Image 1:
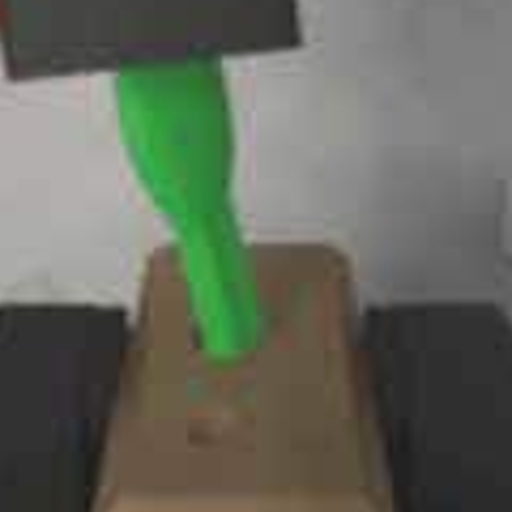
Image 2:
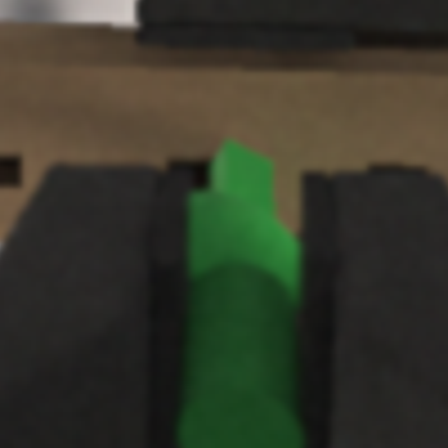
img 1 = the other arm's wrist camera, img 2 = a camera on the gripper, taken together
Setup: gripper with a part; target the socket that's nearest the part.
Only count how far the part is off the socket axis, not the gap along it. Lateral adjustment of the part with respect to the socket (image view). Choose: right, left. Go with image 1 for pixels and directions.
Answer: Left
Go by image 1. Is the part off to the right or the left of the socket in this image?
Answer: The right
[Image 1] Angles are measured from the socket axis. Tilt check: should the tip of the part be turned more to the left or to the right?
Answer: left
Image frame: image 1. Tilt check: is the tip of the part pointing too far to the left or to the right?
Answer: right
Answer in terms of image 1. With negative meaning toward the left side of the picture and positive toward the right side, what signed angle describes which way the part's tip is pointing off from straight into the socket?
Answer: +13.6°
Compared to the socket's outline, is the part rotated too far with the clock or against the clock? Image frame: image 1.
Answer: with
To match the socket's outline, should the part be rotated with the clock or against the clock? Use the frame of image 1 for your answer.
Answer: against
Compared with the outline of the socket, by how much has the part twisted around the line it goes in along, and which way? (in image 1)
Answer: Clockwise, 27.4°.
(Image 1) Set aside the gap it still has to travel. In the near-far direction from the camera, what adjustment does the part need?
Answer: Move it farther from the camera.
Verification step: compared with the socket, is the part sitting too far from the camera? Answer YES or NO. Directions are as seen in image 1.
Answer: NO
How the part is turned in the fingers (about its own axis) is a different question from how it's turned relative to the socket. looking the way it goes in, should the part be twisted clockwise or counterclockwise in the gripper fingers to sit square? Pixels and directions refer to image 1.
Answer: counterclockwise
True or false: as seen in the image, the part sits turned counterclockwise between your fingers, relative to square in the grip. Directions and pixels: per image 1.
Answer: False
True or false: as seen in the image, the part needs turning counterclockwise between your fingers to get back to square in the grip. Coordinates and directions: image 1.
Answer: True
